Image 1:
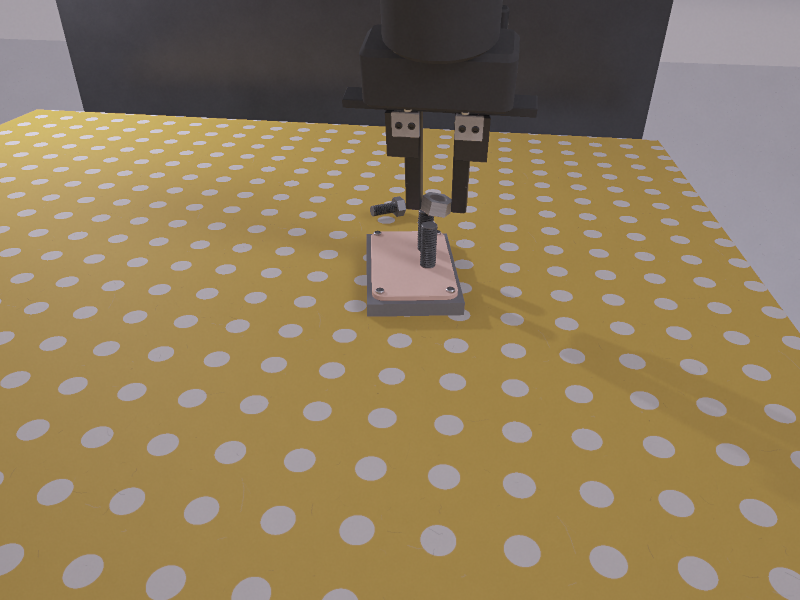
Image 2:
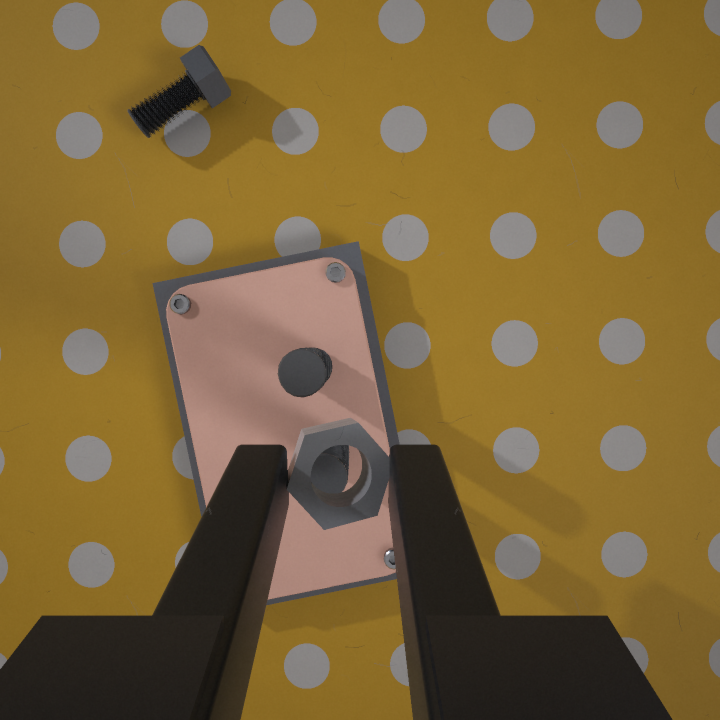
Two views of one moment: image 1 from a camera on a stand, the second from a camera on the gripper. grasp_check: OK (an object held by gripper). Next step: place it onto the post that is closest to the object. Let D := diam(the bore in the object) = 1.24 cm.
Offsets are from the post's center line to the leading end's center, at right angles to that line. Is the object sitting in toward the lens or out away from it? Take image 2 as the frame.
in
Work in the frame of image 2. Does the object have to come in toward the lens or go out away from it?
out
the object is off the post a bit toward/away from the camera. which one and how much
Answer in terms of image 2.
toward, 5.7 mm
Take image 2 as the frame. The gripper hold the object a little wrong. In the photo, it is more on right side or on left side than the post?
Right side
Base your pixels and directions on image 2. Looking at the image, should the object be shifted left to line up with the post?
Yes
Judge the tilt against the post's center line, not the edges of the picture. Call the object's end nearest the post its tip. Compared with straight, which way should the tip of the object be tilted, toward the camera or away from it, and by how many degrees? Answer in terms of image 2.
Toward the camera, 5°
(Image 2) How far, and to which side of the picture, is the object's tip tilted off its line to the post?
9° to the left
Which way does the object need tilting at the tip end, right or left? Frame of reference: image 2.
Right
